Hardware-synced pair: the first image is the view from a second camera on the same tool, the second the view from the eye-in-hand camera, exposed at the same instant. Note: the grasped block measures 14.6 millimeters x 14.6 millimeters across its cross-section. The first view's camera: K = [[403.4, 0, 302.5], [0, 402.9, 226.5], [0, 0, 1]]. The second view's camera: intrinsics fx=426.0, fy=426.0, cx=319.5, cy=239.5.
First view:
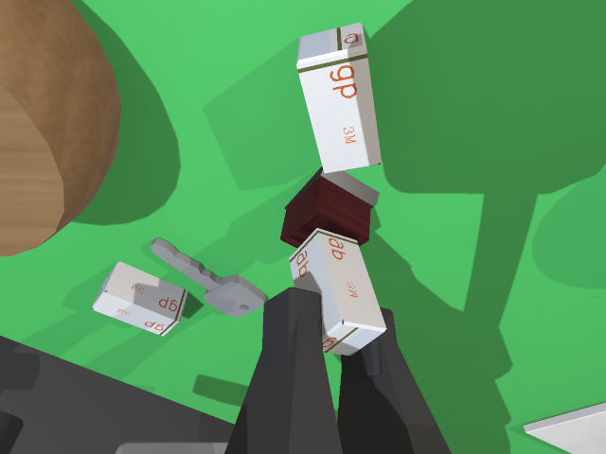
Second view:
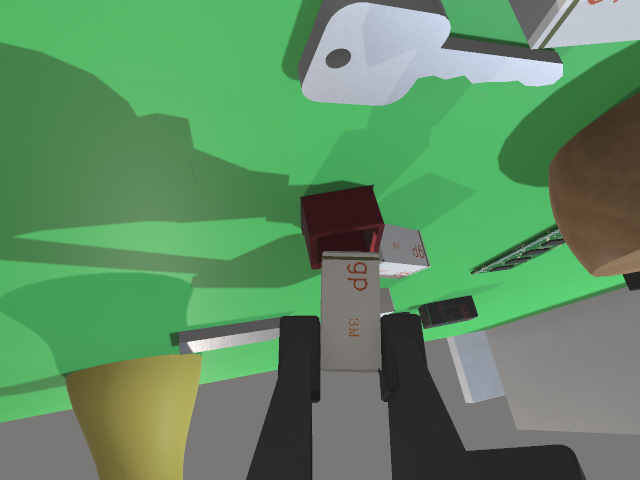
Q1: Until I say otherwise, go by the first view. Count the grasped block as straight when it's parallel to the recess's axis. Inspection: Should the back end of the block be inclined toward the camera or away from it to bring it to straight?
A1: The back end should be inclined 5° away from the camera.
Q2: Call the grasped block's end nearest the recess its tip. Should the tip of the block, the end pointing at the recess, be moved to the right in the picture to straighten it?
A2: Yes
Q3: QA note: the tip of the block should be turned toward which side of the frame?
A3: Right
